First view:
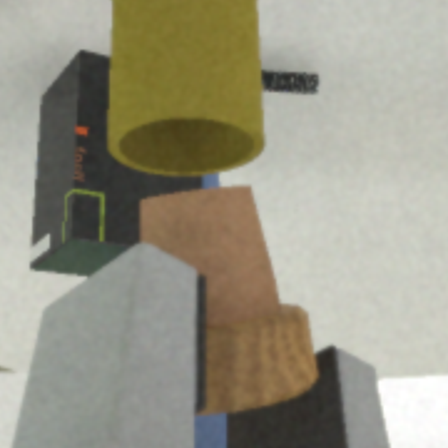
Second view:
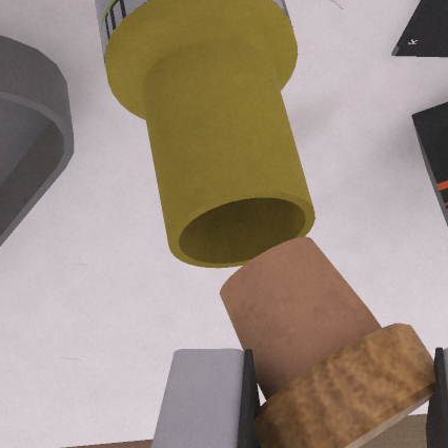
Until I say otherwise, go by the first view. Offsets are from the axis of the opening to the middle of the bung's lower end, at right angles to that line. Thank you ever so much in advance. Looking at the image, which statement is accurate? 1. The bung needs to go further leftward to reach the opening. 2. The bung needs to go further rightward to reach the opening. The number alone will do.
1
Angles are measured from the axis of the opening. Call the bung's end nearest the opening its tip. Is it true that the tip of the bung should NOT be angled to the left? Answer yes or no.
yes
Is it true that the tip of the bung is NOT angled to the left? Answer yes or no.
no
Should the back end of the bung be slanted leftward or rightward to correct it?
It should be slanted leftward.
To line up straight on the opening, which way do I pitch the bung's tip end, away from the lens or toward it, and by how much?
Away from the lens, 18°
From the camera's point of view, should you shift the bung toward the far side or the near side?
The near side
